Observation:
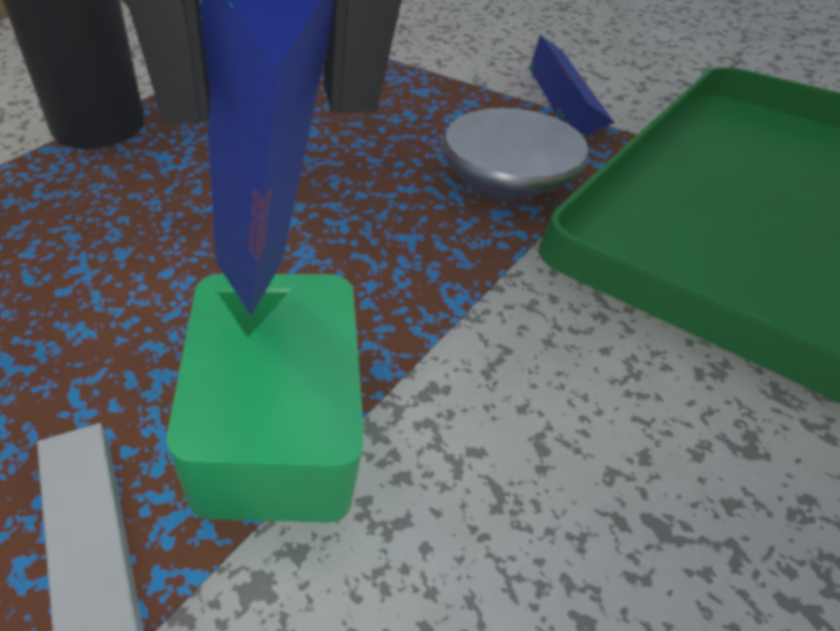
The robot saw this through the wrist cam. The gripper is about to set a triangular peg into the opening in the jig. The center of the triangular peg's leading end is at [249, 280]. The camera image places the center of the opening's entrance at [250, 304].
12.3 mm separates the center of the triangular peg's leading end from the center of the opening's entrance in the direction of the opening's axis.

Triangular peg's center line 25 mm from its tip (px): [252, 244]
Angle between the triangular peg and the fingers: 25°
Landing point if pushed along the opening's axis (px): [252, 306]

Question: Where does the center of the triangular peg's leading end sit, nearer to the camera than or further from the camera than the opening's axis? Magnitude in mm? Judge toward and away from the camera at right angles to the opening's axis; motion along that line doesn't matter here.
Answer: Nearer, 1 mm

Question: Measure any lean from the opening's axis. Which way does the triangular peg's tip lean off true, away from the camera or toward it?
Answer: Away

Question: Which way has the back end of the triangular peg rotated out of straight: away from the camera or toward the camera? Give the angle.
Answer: Toward the camera, 25°

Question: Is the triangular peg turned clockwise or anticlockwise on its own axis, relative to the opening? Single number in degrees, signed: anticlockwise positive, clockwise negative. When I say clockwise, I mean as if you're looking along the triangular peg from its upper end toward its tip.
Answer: 6

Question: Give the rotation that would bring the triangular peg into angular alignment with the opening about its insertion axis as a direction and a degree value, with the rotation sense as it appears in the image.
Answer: clockwise 6 deg

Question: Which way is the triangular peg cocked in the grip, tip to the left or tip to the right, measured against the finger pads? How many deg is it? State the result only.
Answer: Left, 4°

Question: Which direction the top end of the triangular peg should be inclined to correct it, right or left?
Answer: It should be inclined to the left.

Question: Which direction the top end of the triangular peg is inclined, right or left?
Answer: It is inclined to the right.

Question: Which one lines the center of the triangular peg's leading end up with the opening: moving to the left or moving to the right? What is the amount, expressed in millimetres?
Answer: 0 mm
